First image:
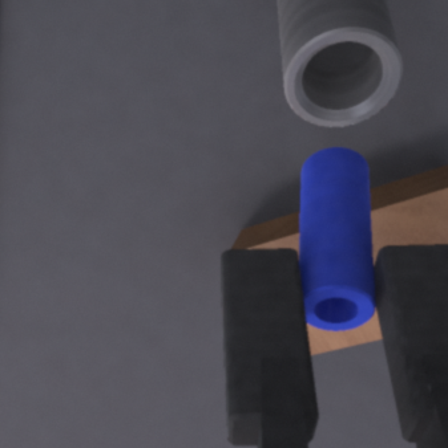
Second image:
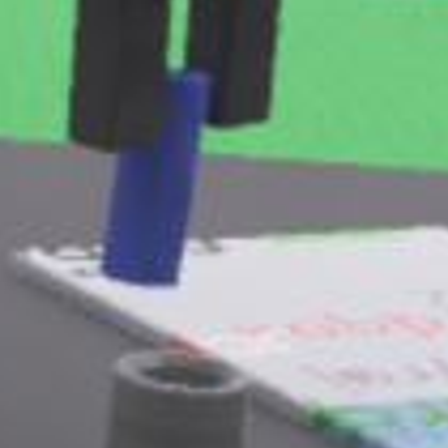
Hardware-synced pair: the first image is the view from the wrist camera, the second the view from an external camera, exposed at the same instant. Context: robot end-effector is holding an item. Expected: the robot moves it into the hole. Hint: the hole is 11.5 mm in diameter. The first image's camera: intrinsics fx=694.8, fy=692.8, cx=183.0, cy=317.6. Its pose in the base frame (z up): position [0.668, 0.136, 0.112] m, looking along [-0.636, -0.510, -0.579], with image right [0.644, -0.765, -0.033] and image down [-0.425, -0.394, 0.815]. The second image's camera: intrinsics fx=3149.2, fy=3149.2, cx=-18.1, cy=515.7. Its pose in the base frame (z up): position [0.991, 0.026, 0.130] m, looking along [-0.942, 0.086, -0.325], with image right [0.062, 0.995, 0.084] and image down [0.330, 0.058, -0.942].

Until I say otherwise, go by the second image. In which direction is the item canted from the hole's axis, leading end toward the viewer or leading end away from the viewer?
toward

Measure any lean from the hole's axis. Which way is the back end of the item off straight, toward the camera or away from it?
Away from the camera, by 4°.

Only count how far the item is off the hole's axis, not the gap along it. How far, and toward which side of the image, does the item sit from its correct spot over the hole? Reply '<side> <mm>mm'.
left 6.5mm

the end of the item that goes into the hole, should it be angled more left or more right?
right

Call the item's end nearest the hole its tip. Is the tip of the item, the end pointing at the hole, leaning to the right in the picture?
No

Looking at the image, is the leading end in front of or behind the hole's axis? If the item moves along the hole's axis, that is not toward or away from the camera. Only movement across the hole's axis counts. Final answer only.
behind

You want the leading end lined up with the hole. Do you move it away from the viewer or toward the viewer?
toward
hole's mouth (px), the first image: [342, 82]
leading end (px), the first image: [334, 172]
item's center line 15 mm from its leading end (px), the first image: [335, 250]
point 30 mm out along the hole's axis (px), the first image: [368, 238]
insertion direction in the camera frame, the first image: [0.03, -0.81, 0.58]
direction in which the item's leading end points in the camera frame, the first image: [0.12, -0.81, 0.57]
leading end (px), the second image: [138, 279]
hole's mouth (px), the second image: [183, 370]
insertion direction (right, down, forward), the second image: [-0.08, 0.94, 0.33]
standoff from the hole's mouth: 9.0 mm
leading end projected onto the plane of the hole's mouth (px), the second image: [131, 350]
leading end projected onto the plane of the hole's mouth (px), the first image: [329, 132]

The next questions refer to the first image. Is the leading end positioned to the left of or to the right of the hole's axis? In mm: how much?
3.0 mm left

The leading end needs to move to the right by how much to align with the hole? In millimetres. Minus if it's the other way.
3.0
